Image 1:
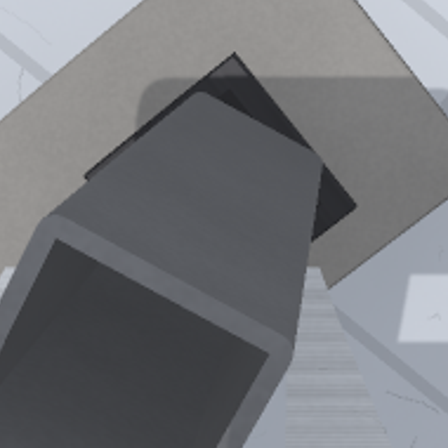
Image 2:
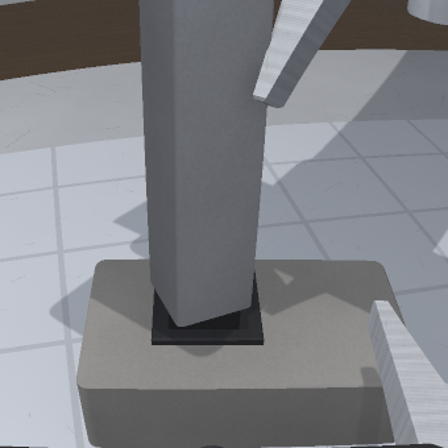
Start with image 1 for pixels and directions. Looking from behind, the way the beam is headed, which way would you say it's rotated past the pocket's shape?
Counterclockwise.
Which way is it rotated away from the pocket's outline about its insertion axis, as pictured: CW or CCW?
CCW
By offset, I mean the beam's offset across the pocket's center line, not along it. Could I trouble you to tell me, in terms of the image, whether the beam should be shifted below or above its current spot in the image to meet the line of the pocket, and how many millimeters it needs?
Below, 1 mm
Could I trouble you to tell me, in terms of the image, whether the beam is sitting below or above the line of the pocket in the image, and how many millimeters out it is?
Above, 1 mm
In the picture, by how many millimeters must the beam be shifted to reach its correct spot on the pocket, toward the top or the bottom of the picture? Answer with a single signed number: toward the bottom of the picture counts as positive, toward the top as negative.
+1 mm
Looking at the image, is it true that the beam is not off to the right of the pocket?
No
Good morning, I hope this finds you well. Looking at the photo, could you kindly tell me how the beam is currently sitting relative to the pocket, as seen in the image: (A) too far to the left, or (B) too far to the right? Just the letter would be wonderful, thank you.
B
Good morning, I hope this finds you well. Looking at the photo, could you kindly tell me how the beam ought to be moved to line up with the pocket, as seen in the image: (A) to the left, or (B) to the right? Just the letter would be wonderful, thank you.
A
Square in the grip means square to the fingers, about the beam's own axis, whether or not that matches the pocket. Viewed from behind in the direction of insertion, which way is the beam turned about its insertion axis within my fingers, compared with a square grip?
Clockwise
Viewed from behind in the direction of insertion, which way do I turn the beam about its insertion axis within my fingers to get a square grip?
Anticlockwise
